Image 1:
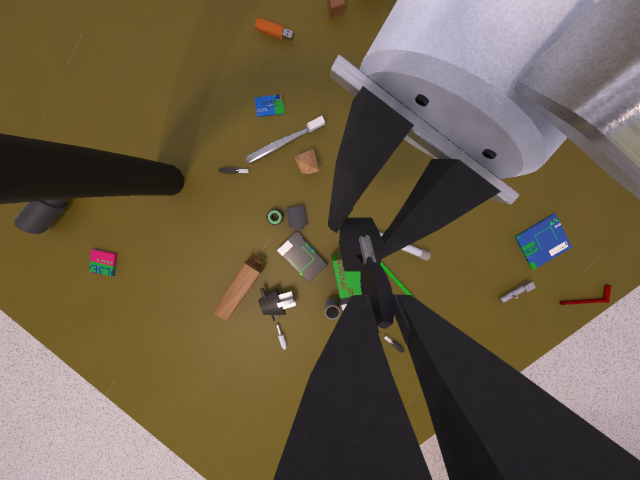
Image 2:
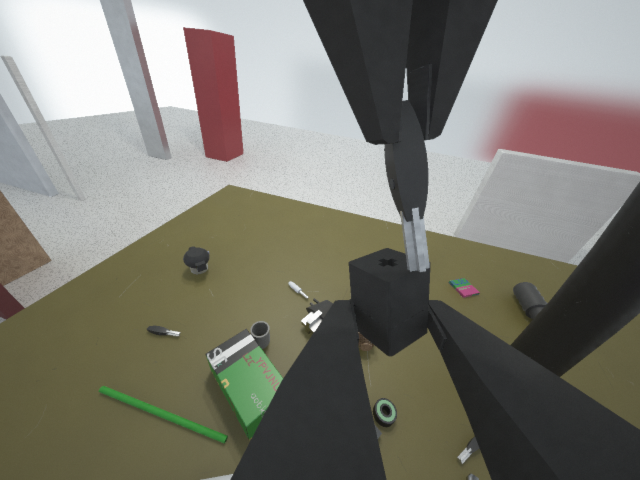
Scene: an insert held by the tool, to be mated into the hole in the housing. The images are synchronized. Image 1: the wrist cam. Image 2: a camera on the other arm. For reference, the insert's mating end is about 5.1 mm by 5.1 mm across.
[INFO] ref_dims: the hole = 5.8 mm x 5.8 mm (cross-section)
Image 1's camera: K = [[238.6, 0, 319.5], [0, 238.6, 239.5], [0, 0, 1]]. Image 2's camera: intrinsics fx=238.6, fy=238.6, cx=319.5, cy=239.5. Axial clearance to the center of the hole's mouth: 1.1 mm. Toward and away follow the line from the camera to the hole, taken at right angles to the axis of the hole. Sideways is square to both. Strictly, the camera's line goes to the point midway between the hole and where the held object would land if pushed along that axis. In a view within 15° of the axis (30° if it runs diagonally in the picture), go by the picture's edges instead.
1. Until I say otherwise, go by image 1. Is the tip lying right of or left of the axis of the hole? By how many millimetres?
3 mm right
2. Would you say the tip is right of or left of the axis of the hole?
right
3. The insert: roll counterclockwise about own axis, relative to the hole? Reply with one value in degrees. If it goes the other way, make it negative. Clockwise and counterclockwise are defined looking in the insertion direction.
-29
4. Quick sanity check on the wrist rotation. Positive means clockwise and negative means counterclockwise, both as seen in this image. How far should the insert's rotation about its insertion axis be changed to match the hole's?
-29°
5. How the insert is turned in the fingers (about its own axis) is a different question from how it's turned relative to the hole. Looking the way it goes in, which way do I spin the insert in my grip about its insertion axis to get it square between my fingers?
Counterclockwise
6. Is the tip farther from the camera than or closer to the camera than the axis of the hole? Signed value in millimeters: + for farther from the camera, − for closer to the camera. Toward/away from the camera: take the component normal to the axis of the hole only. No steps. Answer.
-9
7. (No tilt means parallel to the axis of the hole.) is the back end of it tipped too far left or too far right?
left
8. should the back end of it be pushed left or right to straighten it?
right
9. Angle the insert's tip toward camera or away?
away
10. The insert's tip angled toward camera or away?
toward
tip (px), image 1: [364, 239]
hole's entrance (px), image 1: [363, 256]
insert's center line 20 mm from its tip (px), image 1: [372, 274]
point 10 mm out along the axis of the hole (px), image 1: [367, 270]
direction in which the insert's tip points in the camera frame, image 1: [-0.01, -0.65, 0.76]
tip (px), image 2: [418, 269]
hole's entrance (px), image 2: [387, 262]
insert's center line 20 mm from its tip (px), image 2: [408, 191]
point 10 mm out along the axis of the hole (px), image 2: [387, 229]
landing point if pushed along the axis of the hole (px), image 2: [418, 273]
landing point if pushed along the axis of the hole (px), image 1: [363, 237]
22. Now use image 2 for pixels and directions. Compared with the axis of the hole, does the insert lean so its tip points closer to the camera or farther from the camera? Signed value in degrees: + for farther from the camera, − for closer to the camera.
-7
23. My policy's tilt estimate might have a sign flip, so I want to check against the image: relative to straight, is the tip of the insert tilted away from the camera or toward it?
The tip is tilted toward the camera.
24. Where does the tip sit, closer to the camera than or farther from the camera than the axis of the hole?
closer
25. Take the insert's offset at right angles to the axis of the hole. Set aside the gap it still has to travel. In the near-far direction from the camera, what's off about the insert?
It's too near the camera.
